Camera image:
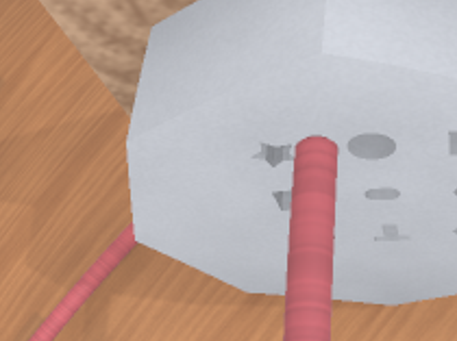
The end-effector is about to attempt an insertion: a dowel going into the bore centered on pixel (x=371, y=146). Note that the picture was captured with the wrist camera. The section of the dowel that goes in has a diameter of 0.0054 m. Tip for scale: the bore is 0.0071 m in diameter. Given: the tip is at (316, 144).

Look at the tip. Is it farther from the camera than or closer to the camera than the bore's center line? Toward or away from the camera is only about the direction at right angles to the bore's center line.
Closer
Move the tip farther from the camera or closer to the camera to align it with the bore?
Farther
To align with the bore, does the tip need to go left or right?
Right
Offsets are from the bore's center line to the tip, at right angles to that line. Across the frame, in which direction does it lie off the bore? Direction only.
left
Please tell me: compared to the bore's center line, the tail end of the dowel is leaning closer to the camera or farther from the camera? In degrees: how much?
0.0°
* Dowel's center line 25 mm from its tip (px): (307, 322)
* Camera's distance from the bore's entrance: 10.6 cm
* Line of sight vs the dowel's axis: 55.6°
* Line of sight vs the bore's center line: 55.6°
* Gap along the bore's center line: 7.2 mm
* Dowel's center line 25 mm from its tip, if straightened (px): (307, 322)
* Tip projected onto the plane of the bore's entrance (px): (319, 102)
